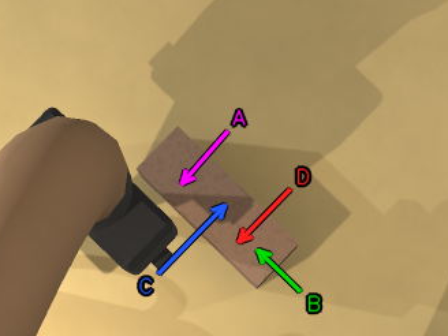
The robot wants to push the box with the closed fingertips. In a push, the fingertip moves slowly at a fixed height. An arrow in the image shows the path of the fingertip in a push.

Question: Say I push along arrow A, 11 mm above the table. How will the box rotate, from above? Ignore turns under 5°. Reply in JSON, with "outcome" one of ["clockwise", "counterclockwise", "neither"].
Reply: {"outcome": "counterclockwise"}
